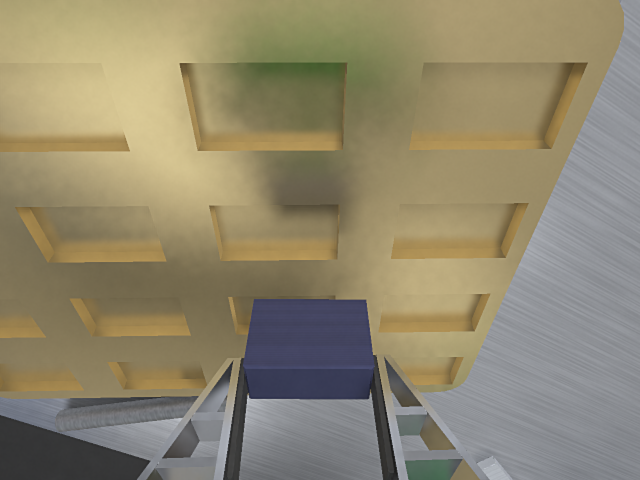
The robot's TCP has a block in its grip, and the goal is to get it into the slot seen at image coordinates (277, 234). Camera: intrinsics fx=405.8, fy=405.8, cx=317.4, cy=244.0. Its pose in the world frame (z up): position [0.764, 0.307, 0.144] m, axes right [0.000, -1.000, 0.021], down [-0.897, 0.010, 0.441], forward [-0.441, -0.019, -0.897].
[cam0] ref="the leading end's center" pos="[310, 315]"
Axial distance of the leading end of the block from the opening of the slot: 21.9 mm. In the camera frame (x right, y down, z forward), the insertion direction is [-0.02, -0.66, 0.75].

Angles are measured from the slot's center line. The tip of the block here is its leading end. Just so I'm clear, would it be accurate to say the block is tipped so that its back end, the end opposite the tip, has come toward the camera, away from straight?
Yes

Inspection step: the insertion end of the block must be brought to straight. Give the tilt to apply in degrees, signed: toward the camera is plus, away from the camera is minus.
2°

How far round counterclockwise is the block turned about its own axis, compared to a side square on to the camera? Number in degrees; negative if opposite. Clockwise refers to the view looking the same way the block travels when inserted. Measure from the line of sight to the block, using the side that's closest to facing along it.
1

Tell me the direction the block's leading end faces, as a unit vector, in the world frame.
[0.23, -0.02, -0.97]

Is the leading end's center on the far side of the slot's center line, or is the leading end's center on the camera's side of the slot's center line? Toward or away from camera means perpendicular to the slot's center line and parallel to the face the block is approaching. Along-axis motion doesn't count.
far side

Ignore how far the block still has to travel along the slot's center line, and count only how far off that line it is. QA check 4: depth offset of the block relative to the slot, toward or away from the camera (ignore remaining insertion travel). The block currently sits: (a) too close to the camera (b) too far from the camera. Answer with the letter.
b

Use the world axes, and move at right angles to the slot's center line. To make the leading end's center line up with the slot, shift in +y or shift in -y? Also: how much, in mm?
9.3 mm +y

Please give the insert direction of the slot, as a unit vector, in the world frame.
[0.26, 0.00, -0.97]

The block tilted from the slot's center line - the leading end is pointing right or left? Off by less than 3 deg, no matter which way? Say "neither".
neither

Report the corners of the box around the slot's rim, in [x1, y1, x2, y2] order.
[209, 204, 340, 260]

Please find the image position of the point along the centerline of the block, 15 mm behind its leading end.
[309, 364]

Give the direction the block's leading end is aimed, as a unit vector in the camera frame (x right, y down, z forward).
[0.00, -0.63, 0.77]

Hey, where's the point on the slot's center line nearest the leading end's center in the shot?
[272, 290]

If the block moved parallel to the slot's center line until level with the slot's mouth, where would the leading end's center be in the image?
[309, 258]

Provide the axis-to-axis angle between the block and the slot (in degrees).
2
